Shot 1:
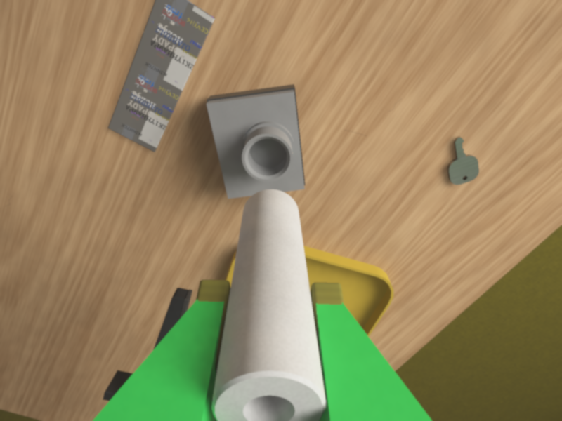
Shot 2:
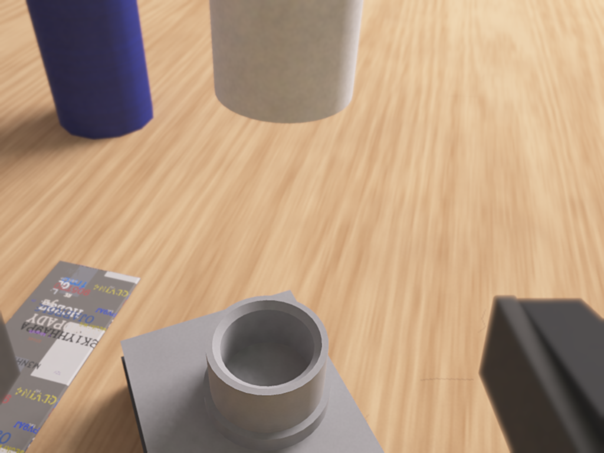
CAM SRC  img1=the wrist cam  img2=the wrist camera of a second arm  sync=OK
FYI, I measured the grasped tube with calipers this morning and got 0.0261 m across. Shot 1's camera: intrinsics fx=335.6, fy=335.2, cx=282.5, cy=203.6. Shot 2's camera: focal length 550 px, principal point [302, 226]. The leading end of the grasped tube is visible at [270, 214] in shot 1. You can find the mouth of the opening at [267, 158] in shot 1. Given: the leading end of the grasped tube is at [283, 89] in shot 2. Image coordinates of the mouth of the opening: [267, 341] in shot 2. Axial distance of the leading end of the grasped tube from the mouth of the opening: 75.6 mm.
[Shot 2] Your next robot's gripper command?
Shift the grasped tube 3.2 mm left and 0.6 mm toward the camera. Then slide it straight in.
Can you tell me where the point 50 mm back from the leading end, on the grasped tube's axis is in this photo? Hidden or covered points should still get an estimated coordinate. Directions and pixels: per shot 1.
[270, 286]
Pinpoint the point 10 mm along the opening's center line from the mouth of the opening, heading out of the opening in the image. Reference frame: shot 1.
[267, 164]
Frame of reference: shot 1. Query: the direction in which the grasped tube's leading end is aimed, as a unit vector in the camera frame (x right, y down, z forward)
[-0.03, -0.46, 0.89]
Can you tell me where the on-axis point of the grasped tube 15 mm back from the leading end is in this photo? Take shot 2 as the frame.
[286, 8]
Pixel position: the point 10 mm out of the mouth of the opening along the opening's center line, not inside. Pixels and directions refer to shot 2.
[267, 317]
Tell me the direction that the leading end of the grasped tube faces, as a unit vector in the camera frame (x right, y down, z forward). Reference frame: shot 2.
[-0.05, 0.76, 0.64]
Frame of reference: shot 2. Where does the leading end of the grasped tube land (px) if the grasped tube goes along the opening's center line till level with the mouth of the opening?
[279, 339]
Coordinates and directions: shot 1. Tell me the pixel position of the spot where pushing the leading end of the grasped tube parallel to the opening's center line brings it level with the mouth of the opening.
[272, 158]
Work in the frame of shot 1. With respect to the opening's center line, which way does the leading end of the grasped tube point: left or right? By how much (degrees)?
Left, 1°
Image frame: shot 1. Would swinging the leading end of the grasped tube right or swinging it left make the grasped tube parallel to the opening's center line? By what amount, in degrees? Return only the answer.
Right, 1°
